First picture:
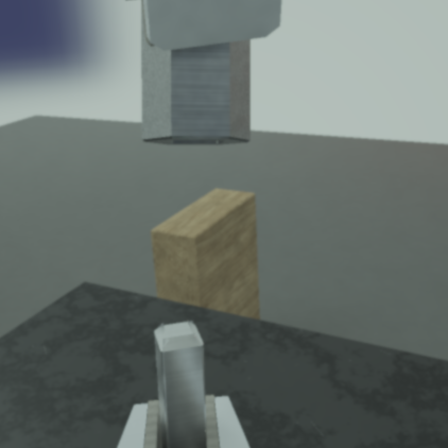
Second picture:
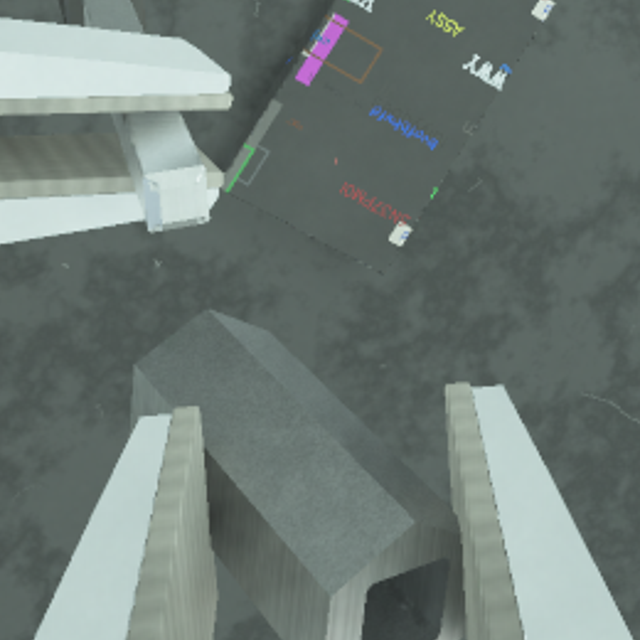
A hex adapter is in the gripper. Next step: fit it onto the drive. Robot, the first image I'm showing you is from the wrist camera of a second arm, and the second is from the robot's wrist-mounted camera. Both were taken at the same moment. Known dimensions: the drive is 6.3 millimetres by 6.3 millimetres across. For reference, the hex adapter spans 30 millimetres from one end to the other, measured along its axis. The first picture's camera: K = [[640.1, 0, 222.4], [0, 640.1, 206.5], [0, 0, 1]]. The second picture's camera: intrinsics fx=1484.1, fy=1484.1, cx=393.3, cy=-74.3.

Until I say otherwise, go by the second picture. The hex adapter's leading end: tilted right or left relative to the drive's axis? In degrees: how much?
15 deg left

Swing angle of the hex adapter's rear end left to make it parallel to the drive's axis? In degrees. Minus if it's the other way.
15

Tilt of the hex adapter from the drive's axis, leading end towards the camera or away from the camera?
Towards

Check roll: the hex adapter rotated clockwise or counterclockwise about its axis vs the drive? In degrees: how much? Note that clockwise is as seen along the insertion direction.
8 deg clockwise

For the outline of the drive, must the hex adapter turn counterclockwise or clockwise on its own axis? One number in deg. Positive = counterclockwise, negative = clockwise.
8

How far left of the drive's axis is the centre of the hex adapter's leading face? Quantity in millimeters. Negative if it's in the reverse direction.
3.6

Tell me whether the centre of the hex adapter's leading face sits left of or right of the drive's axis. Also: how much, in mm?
3.6 mm left

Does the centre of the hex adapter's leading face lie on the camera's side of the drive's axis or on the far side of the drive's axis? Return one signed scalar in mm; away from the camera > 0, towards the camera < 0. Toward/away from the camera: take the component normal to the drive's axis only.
2.6

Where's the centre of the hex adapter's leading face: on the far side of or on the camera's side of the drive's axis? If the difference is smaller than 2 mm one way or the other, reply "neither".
Far side
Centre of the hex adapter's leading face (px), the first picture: (196, 142)
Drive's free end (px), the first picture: (178, 329)
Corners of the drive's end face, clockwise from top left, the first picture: (157, 323), (191, 318), (198, 335), (163, 341)
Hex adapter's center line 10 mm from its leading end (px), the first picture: (196, 64)
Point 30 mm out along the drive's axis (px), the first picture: (167, 131)
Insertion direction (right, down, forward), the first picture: [0.02, 0.94, 0.34]
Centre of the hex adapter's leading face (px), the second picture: (198, 383)
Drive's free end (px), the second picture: (178, 204)
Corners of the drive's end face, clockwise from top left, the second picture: (150, 184), (201, 175), (206, 223), (155, 232)
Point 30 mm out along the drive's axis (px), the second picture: (232, 347)
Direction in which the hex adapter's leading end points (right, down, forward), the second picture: [-0.56, -0.26, 0.79]
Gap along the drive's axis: 29.0 mm
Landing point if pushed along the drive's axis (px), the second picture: (152, 238)
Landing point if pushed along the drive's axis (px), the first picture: (203, 336)
